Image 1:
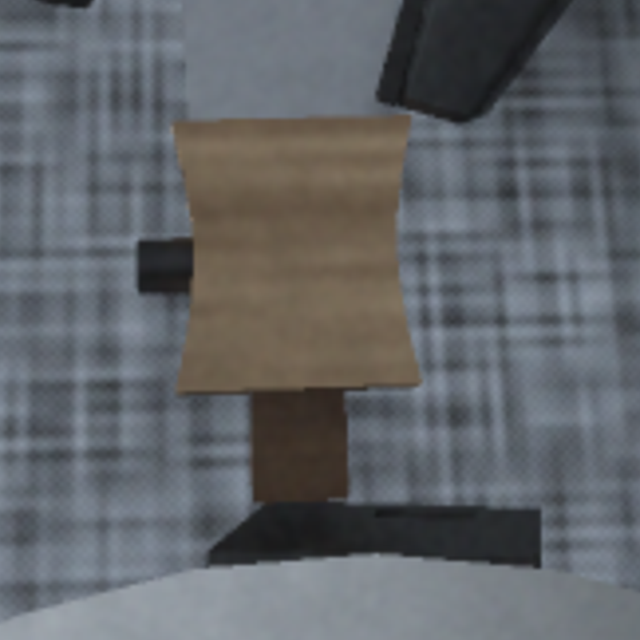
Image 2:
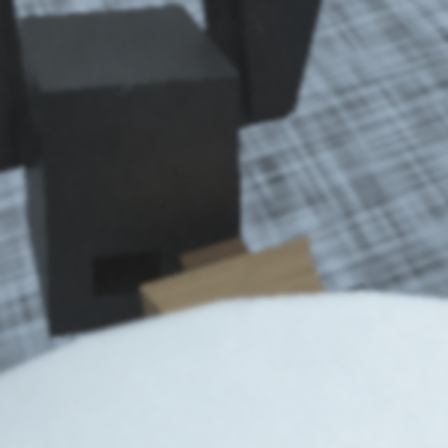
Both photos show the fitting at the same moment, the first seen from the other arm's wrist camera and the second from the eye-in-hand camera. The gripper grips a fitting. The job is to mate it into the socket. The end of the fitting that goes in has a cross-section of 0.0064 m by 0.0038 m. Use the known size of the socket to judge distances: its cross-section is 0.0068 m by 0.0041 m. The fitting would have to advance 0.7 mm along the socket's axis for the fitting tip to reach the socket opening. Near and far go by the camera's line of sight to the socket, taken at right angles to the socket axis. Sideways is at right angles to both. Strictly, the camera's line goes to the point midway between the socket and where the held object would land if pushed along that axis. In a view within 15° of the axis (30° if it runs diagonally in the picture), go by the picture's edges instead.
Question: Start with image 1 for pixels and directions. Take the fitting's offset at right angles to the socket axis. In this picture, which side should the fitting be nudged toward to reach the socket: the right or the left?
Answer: It should be nudged toward the right.

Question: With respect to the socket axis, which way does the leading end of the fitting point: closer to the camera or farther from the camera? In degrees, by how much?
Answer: Closer, 6°

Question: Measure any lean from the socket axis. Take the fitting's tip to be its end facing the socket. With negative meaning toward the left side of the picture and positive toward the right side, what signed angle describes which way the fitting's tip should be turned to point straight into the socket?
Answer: -3°

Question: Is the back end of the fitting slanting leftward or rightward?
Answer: It slants leftward.

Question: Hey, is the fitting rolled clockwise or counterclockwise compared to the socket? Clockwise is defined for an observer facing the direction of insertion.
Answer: Counterclockwise

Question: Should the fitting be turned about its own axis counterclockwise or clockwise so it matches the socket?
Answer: Clockwise
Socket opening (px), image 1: [425, 514]
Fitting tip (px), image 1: [300, 501]
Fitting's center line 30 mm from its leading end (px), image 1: [288, 66]
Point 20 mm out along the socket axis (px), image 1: [429, 216]
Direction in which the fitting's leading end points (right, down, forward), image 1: [0.03, 0.97, -0.24]
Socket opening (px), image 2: [127, 273]
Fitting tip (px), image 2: [213, 262]
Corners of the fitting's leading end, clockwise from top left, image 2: [179, 255], [241, 236], [247, 269], [185, 288]
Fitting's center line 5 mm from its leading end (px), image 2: [226, 285]
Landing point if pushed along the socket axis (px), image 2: [212, 259]
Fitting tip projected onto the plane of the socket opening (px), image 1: [300, 511]

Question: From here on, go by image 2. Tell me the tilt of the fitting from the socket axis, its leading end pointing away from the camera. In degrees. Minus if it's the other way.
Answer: -6

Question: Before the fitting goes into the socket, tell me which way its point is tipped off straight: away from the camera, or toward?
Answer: Toward

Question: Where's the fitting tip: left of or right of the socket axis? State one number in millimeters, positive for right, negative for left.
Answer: 8

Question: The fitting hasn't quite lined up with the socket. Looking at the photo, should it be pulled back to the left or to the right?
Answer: It should be pulled back to the left.
